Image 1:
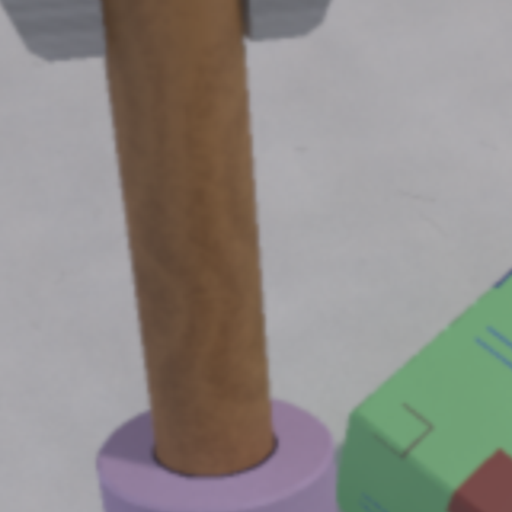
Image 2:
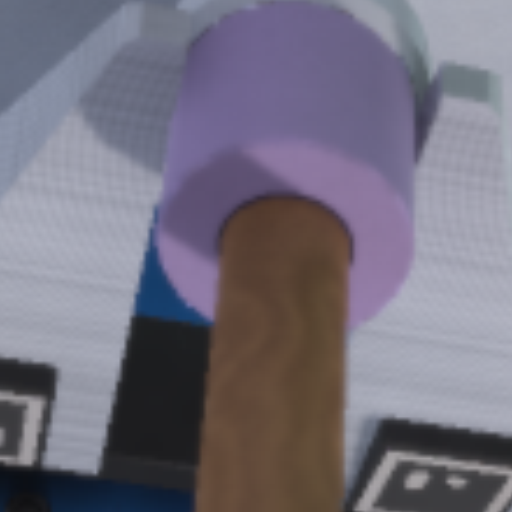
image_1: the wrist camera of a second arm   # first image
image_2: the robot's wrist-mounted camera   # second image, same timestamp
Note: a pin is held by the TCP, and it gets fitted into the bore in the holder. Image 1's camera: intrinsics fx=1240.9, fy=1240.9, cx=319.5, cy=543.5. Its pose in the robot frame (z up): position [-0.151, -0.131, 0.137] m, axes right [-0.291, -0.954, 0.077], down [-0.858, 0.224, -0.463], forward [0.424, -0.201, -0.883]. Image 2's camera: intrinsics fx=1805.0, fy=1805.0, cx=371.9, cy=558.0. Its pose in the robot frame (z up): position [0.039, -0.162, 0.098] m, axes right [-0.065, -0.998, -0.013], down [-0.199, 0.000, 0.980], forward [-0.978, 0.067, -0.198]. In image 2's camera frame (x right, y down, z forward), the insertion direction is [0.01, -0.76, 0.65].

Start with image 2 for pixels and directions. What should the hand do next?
It's lined up and straight, so push it straight in.
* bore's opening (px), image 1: (215, 446)
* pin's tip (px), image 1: (214, 445)
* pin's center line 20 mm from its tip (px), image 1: (191, 217)
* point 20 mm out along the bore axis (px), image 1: (192, 219)
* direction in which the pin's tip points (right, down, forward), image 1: [0.04, 0.83, 0.56]
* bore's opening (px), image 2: (285, 248)
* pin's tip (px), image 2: (285, 249)
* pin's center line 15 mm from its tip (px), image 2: (277, 380)
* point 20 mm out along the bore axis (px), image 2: (274, 427)
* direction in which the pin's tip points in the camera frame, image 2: [0.01, -0.76, 0.65]
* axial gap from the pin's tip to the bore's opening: 0.1 mm
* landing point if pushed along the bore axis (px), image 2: (285, 248)
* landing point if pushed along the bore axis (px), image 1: (215, 446)
